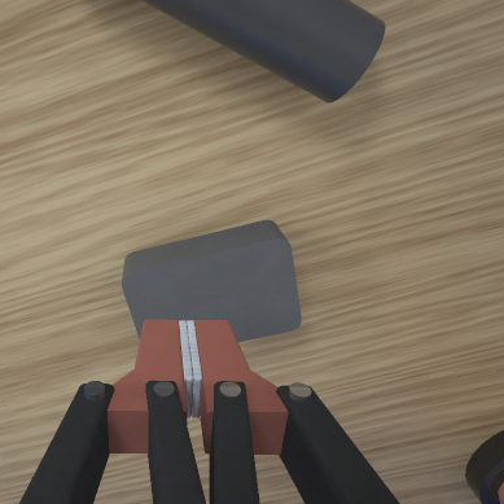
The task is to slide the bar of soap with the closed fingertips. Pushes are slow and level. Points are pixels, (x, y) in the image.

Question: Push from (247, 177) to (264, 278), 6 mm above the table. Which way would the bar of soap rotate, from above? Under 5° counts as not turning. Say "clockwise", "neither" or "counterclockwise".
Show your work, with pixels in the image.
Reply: In the image, it goes mostly down.
The center of mass is at (210, 291). Projected to the push's height, it's at (208, 284).
The push's line passes right of the center of mass.
Pushing down, right of the center of mass, turns it clockwise.
Answer: clockwise
